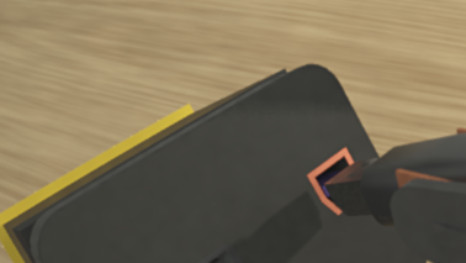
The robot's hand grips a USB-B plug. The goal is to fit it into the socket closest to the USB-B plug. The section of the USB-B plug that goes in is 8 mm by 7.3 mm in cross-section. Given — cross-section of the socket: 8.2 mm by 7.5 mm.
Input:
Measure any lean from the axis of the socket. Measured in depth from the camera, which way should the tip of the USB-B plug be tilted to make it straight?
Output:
Away from the camera

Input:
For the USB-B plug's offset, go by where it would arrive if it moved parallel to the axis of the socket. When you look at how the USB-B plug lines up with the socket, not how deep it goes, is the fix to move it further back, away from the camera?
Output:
Yes

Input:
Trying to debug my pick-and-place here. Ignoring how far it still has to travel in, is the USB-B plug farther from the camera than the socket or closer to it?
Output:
Closer

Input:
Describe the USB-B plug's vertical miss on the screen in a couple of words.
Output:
Too far down

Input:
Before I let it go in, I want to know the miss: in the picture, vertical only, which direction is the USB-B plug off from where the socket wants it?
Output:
Down

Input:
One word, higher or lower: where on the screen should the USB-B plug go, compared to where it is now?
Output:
higher
